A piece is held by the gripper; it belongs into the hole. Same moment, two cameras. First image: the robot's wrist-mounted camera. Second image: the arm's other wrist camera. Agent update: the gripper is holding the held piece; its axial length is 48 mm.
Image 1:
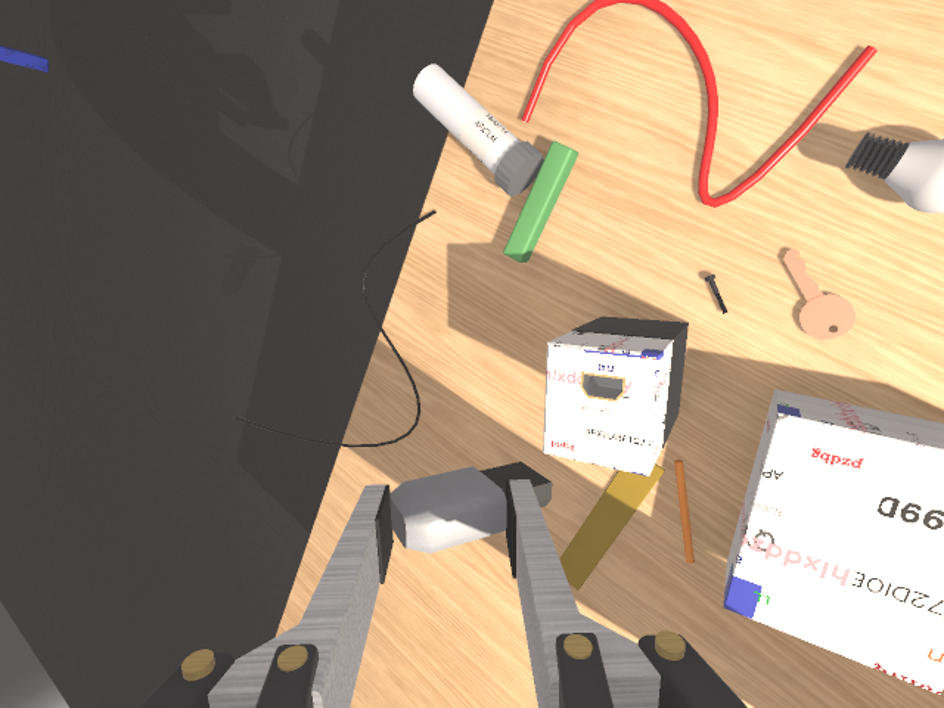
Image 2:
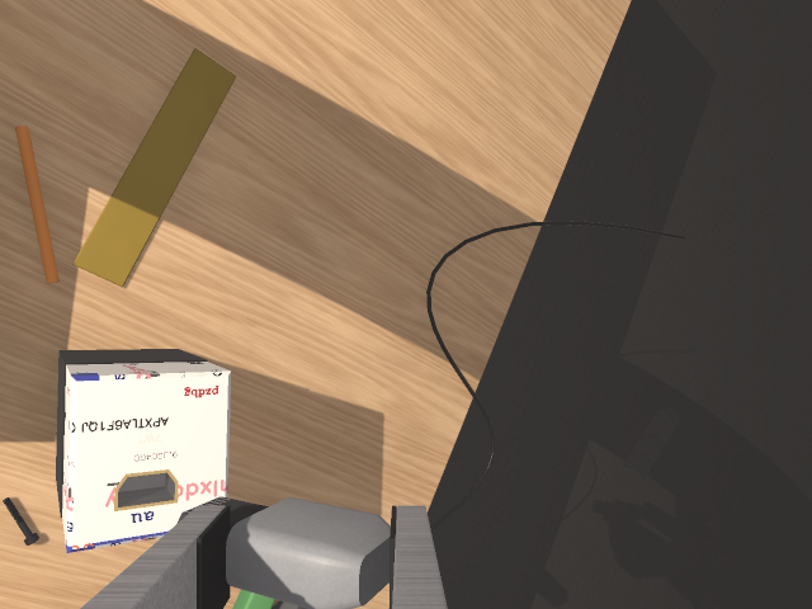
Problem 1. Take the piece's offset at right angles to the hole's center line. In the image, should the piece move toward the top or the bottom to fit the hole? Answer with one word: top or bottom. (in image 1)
top
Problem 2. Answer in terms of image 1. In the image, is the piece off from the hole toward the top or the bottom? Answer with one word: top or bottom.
bottom
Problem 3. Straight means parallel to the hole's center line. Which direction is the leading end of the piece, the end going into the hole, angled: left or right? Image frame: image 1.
right
